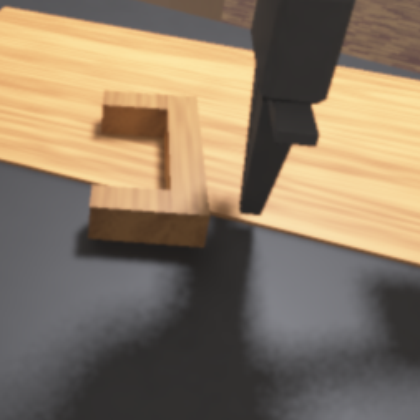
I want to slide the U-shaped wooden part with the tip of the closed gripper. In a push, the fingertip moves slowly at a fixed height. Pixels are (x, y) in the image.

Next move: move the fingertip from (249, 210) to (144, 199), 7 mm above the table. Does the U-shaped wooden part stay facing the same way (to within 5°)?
No
